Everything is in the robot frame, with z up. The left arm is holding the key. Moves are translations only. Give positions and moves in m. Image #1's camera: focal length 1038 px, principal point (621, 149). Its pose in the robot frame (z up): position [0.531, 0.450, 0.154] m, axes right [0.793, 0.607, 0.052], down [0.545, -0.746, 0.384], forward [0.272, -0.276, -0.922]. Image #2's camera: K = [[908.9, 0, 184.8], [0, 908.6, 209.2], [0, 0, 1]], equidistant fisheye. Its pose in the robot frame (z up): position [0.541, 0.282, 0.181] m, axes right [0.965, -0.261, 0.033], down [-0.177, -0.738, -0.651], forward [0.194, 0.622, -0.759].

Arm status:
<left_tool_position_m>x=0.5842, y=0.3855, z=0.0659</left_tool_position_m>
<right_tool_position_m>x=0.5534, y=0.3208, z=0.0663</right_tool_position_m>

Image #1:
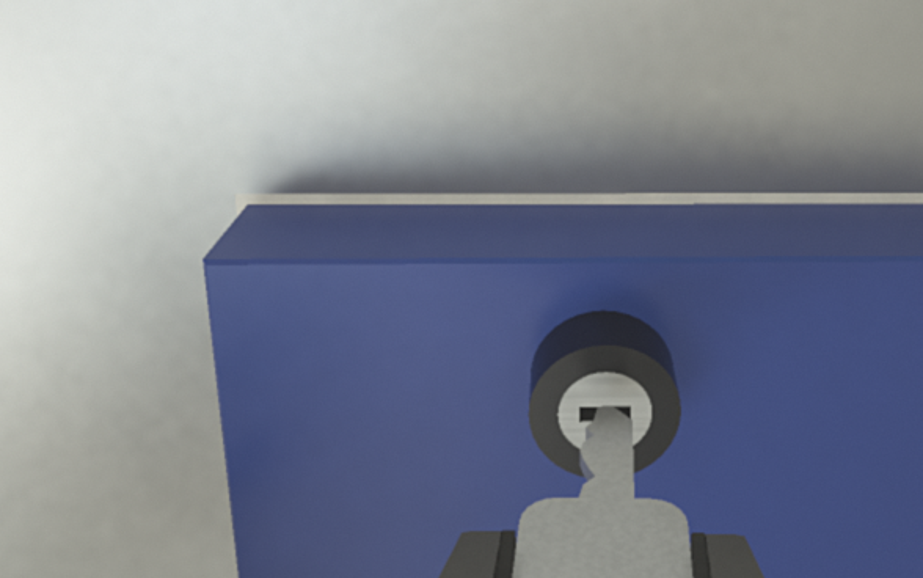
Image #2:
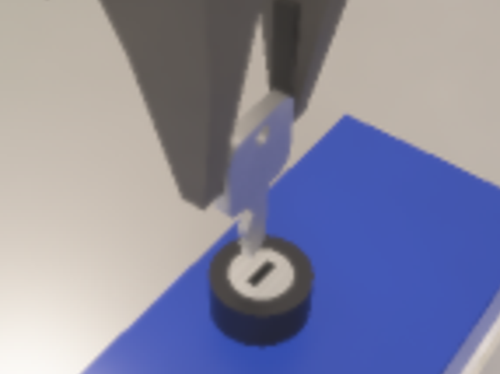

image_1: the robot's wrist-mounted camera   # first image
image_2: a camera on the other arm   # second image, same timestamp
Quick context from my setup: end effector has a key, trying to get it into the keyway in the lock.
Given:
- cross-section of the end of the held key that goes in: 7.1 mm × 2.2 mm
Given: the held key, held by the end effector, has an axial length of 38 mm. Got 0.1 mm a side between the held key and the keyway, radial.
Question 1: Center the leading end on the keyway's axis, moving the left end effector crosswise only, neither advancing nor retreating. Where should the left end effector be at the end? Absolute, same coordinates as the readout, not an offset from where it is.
x=0.5860, y=0.3833, z=0.0661
